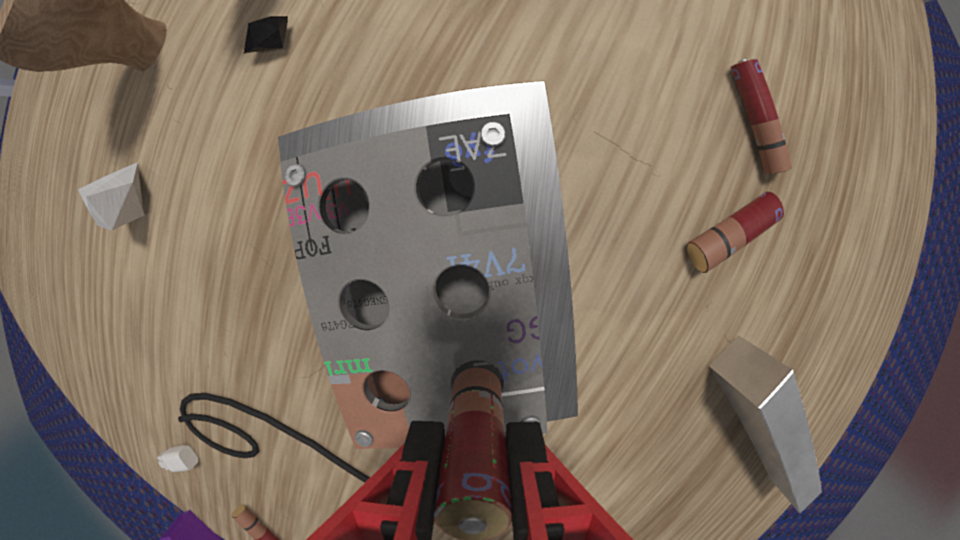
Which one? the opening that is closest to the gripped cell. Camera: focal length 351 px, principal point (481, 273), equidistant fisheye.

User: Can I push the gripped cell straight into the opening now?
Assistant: Yes. It's lined up and straight, so slide it straight in.
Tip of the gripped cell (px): (476, 387)
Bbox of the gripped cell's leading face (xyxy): [453, 367, 500, 407]
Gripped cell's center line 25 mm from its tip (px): (475, 440)
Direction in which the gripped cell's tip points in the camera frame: [0.00, -0.22, 0.98]
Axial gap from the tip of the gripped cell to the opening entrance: 3 mm
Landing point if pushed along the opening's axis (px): (477, 382)
